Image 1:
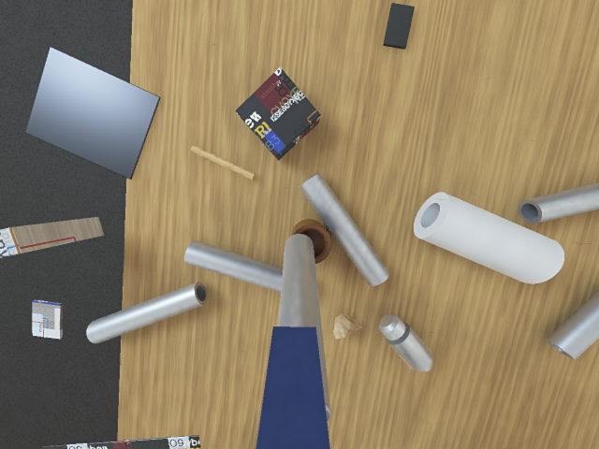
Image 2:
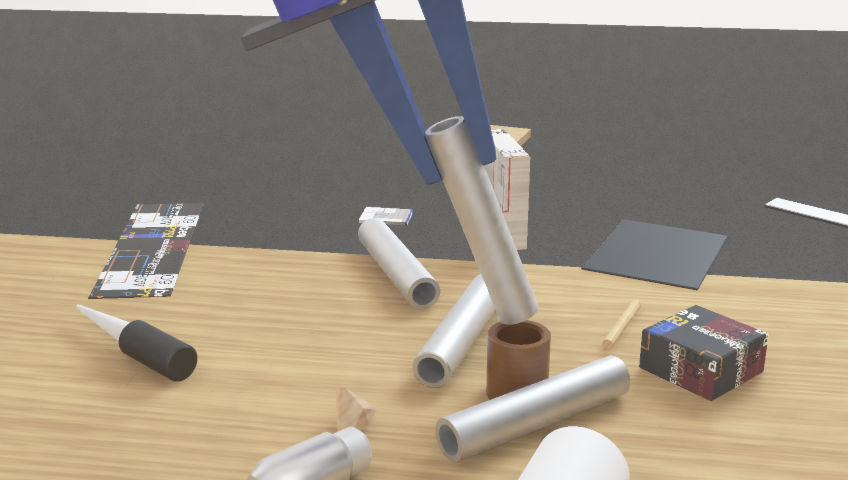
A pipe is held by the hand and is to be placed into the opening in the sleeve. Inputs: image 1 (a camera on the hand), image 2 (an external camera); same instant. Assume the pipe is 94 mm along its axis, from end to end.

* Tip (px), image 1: [299, 245]
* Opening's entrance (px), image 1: [311, 244]
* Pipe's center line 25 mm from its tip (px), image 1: [299, 270]
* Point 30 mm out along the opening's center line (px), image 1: [313, 256]
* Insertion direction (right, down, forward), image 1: [0.02, -0.13, 0.99]
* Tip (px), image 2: [519, 313]
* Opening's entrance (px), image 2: [519, 333]
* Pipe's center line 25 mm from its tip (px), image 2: [500, 266]
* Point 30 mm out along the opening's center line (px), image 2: [521, 271]
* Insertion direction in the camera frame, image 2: [0.00, 0.93, 0.38]
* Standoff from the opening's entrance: 5.8 mm
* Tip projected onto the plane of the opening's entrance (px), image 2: [518, 324]
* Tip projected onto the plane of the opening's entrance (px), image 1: [298, 244]
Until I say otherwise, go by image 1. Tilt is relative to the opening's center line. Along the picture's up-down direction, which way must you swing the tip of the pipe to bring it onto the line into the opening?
Downward
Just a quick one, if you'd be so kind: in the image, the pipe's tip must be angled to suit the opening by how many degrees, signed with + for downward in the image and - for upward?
+21°
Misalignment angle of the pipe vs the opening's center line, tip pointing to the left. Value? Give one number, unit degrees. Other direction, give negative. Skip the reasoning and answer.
0
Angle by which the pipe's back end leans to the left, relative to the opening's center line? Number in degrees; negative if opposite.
0
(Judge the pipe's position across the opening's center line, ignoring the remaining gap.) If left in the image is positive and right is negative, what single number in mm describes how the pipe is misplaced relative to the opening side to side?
+8.2 mm
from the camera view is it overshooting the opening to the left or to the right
to the left
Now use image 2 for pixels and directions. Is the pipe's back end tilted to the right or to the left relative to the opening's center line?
Left
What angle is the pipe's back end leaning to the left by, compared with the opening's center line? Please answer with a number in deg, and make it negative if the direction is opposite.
21
